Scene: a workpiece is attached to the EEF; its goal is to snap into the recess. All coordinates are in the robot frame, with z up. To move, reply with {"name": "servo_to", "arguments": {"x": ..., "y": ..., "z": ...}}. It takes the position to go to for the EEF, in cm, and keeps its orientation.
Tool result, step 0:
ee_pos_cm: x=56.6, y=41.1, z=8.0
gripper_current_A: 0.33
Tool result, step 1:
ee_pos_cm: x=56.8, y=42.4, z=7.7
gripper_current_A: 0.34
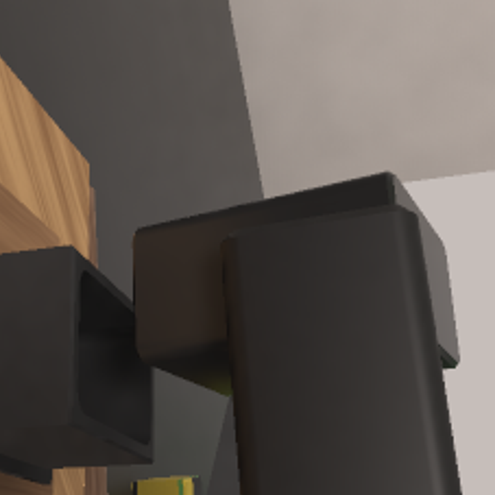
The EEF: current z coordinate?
7.7
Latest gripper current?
0.34 A
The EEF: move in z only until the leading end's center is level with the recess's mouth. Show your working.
Now at x=56.8, y=42.4, z=7.7
Move by x=0.0, y=0.0, z=-0.9
x: 56.8 + 0.0 = 56.8
y: 42.4 + 0.0 = 42.4
z: 7.7 - 0.9 = 6.8
=> {"name": "servo_to", "arguments": {"x": 56.8, "y": 42.4, "z": 6.8}}
